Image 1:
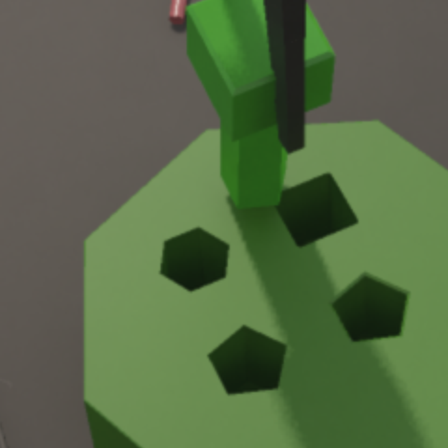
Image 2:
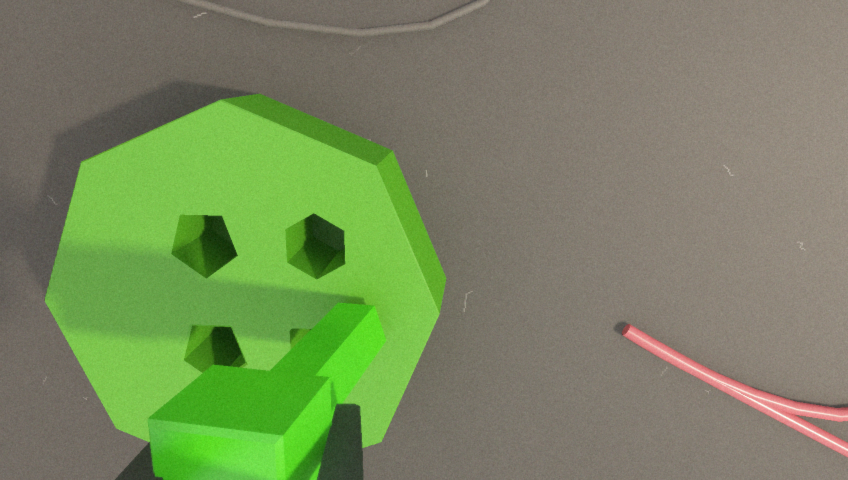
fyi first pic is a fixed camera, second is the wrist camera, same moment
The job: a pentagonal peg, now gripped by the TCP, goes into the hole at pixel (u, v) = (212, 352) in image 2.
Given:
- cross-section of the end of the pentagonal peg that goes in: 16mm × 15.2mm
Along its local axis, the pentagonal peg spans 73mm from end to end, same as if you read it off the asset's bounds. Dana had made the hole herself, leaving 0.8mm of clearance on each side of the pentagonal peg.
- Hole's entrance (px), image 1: x=371, y=308
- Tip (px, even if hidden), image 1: x=254, y=182
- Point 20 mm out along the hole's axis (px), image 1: x=372, y=264
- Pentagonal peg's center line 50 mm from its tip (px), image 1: x=258, y=81
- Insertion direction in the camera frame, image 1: [0.02, 0.58, 0.82]
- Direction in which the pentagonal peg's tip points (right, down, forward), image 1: [-0.03, 0.48, 0.88]
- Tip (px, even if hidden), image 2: x=357, y=327
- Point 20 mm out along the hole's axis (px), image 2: x=181, y=386
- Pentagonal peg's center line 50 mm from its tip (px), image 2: x=276, y=423
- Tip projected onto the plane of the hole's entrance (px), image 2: x=360, y=323
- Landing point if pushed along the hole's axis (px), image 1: x=255, y=189
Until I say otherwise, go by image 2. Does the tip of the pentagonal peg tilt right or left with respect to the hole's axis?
Right
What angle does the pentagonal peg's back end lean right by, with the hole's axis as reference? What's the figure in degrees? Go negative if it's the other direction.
-7
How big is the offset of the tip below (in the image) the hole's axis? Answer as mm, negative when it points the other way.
-10.3
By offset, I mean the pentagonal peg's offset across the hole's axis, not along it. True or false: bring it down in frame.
True
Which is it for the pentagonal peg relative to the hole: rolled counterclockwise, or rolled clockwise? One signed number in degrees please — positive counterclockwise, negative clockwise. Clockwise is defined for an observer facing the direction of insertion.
0
